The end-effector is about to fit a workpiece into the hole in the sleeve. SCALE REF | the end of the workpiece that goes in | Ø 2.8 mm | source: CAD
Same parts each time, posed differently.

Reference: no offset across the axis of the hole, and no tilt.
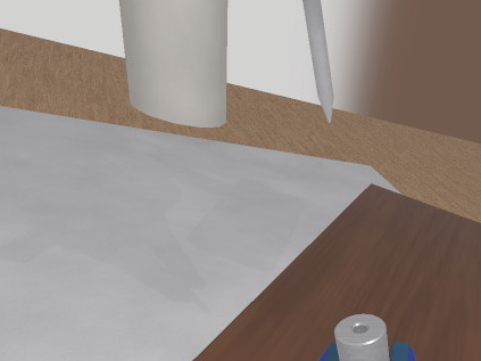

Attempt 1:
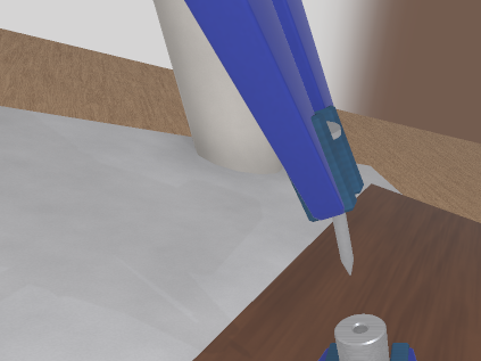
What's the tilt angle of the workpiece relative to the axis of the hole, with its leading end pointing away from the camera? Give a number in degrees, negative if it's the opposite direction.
9
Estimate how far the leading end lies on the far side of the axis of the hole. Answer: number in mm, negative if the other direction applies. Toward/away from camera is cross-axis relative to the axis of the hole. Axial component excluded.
-1.1
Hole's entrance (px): (360, 328)
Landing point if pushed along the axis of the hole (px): (358, 330)

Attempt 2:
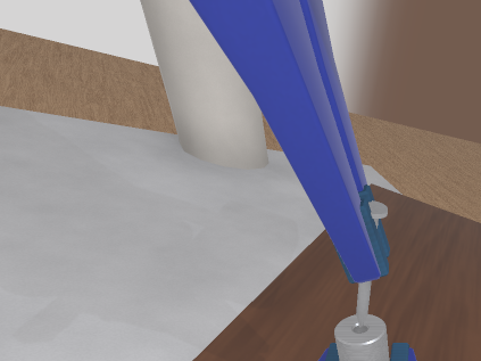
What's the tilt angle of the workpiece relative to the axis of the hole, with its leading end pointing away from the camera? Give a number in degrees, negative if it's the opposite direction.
5
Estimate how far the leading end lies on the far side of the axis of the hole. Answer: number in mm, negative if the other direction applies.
-1.6
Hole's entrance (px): (360, 328)
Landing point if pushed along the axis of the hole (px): (361, 331)

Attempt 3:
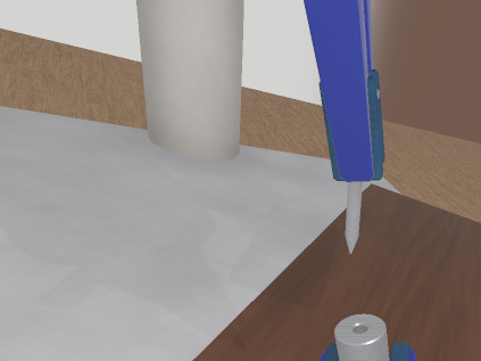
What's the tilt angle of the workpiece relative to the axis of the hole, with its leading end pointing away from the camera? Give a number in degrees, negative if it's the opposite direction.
3
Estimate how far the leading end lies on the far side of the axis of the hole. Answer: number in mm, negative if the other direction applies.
-1.9
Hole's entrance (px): (360, 328)
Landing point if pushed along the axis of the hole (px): (362, 332)

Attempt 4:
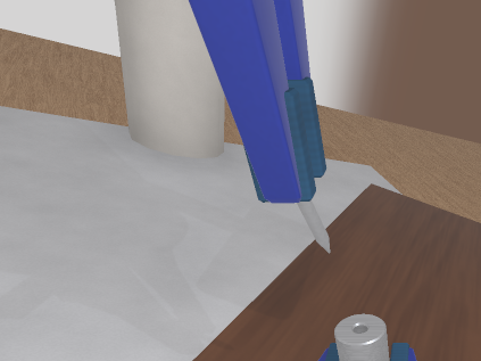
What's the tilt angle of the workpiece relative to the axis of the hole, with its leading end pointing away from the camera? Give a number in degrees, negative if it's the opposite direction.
16
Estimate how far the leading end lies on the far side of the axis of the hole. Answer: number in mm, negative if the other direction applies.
-0.3
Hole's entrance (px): (360, 328)
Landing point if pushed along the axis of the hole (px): (343, 331)

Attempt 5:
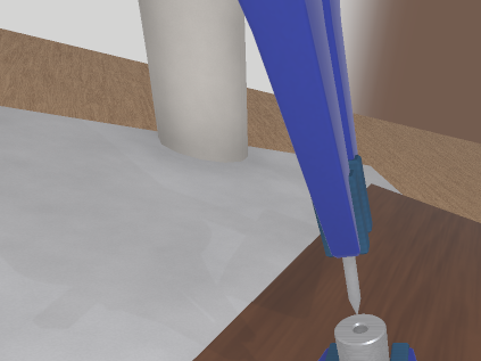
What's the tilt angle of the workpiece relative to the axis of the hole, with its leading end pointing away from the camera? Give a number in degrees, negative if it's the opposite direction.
-2
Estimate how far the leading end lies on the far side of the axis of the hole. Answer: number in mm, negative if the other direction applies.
-2.7
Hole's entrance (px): (360, 328)
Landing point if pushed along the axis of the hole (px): (360, 334)

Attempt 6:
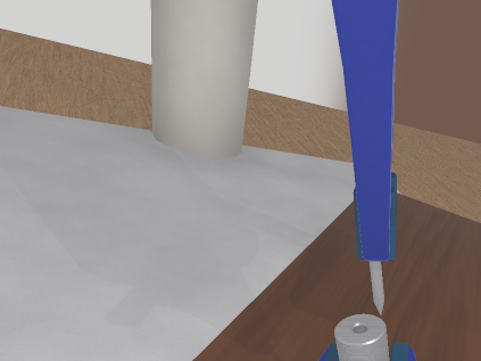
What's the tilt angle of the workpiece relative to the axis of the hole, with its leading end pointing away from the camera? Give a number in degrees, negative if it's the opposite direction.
-4
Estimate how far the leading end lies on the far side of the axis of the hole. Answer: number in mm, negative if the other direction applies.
3.3
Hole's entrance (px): (360, 328)
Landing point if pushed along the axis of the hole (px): (380, 318)

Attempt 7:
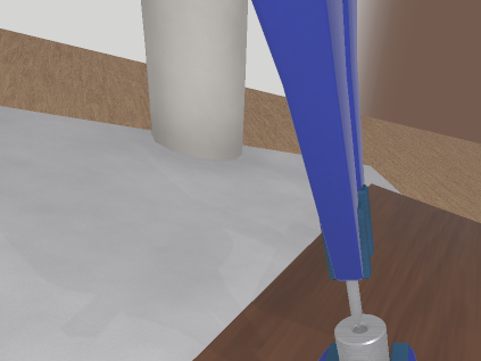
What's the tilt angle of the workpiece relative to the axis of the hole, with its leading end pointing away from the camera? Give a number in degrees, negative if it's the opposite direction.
0
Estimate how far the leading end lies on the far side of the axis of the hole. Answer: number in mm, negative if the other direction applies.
0.0
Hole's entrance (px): (360, 328)
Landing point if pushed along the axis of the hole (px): (358, 328)
